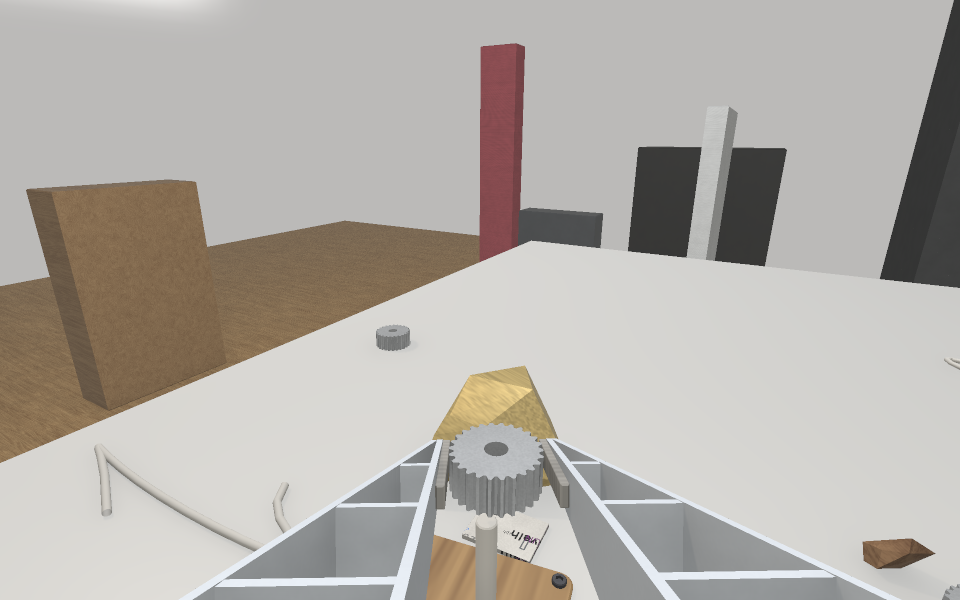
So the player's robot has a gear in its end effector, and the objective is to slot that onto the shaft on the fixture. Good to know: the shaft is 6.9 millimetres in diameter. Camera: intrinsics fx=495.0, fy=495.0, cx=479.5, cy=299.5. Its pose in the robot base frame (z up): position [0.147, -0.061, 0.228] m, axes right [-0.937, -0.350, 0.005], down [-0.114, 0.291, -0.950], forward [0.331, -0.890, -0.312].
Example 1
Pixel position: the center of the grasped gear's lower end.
(495,484)
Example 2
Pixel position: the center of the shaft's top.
(486,520)
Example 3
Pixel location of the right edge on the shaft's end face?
(496,521)
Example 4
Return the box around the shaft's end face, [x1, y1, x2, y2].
[477, 513, 496, 527]
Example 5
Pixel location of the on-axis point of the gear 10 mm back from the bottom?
(496,456)
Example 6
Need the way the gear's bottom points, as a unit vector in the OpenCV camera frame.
[0.00, 0.95, 0.31]
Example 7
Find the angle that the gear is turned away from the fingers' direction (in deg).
73 degrees
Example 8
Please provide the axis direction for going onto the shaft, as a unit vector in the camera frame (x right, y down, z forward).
[0.00, 0.95, 0.31]
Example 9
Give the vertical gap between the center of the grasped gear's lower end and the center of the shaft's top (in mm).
13.2 mm
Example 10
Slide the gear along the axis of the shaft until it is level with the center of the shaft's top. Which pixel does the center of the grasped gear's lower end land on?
(495,519)
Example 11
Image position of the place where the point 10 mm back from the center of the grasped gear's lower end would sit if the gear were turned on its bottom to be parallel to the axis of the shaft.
(496,456)
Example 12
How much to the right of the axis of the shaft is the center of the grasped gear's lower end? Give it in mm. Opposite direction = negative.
2.6
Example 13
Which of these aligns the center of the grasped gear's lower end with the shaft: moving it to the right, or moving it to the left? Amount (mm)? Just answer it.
left, 2.6 mm
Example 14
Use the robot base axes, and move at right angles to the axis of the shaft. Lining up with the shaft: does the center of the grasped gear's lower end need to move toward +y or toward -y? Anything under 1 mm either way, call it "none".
+y
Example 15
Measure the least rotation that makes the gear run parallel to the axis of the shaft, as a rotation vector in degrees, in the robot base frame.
[0, 0, 0]
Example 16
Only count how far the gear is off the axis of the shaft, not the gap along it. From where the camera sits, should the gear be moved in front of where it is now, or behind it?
in front
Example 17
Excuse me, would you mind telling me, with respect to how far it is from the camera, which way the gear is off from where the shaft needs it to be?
Too far from the camera
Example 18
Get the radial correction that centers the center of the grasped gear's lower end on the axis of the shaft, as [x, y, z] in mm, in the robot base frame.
[2.2, 1.6, 0.0]
